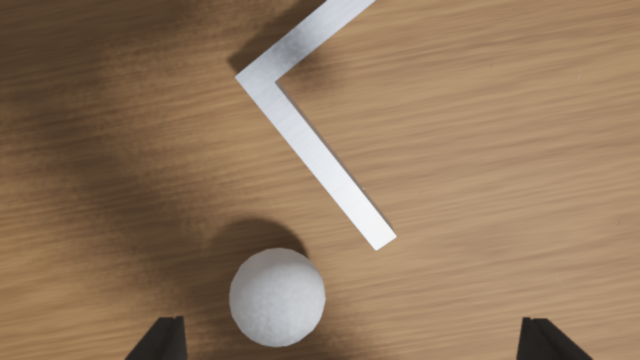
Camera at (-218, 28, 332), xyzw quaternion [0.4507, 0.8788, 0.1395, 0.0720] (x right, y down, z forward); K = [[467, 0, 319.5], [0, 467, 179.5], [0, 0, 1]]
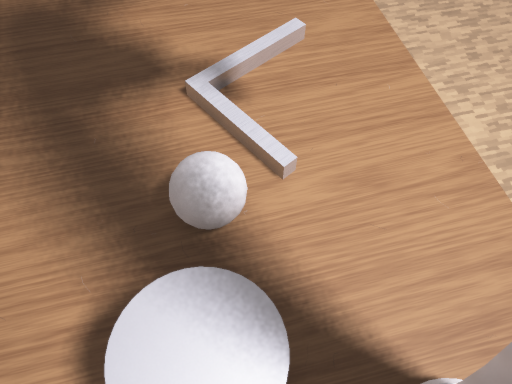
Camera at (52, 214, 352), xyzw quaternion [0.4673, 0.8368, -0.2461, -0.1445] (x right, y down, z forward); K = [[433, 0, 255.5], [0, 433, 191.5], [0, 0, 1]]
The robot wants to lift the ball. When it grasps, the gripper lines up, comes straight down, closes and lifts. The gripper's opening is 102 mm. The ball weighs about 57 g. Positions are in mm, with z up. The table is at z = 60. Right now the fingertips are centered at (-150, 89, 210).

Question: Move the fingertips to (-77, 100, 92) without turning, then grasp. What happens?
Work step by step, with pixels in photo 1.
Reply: Open fingertips: (193, 304) and (365, 304)
Their height above the table: 32 mm
Way in: clear.
The fingers overlap it by 24 mm from their tips.
Width at the pads: 55 mm
Once gripped, the pads press on it about 10° from head-on.
Weight: about 57 g
Center of mass: (277, 296), 3 mm horizontally from the middle of where it's gripped
The pads can hold that.
Answer: It's held firmly, and lifts cleanly.

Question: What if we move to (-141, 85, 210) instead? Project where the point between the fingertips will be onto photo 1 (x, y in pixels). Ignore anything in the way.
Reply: (323, 350)

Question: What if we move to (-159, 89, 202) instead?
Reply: (367, 301)
